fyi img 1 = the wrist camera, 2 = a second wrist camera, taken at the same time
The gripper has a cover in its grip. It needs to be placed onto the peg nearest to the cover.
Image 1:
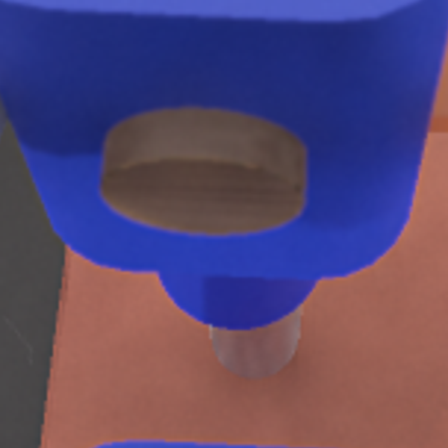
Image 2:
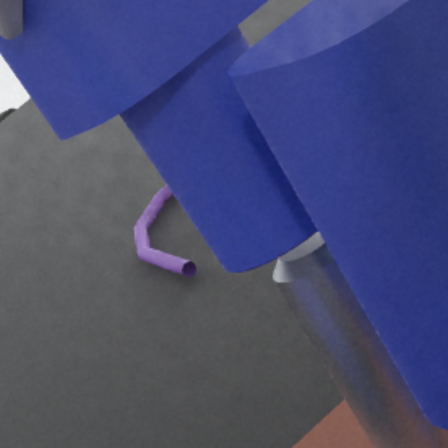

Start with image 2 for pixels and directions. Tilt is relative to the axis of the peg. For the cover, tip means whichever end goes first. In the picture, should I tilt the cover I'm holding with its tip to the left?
Yes

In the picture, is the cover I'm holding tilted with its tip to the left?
No

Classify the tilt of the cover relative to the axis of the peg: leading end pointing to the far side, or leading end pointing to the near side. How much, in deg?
2.8° to the near side

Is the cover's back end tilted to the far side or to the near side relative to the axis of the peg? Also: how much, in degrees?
2.8° to the far side

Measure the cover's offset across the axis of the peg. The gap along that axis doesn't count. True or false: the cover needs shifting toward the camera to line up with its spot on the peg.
False

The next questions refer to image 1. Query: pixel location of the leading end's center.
(240, 245)

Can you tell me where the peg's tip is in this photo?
(254, 254)

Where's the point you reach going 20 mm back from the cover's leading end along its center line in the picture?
(233, 161)

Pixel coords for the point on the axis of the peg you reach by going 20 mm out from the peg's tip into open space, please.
(254, 190)

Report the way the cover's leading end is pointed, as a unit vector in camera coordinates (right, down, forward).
[-0.02, 0.53, 0.85]

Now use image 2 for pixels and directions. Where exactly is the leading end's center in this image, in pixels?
(285, 232)

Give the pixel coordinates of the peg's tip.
(305, 244)

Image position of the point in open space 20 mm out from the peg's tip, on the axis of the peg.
(221, 101)

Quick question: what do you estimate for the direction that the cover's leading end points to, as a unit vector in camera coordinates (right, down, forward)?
[0.58, 0.79, 0.19]

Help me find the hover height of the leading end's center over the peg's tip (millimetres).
2.7

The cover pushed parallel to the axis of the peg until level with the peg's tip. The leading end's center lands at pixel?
(296, 251)

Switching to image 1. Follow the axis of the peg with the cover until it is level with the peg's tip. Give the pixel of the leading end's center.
(240, 252)
